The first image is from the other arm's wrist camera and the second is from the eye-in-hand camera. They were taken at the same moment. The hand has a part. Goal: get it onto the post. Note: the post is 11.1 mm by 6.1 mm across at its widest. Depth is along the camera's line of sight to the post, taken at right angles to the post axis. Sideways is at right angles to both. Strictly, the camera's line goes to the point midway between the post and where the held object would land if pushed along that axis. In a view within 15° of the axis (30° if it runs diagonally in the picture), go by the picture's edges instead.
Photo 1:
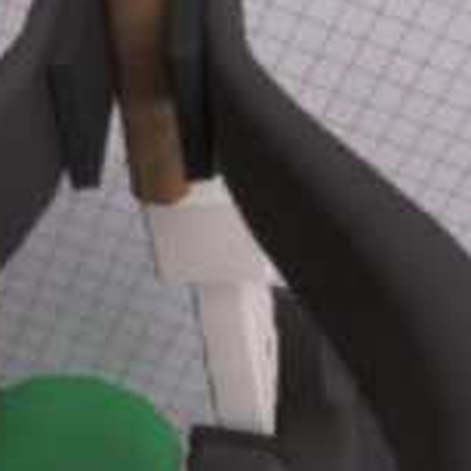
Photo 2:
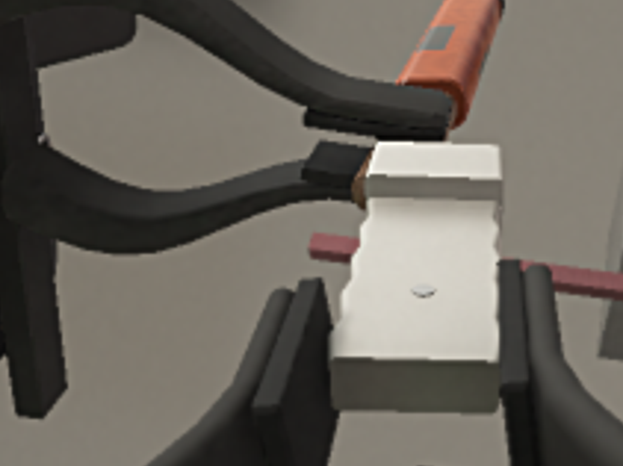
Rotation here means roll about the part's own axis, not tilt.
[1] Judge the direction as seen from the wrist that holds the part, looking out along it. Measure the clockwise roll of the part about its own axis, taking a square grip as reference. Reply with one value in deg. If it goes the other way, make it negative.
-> 8

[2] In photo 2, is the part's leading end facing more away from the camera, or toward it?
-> Away

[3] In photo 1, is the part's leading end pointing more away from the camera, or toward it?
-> Toward

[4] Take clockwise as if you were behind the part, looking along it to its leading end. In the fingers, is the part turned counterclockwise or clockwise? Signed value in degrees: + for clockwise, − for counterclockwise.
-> 8

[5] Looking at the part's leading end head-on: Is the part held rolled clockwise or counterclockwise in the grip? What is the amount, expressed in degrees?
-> Counterclockwise, 8°
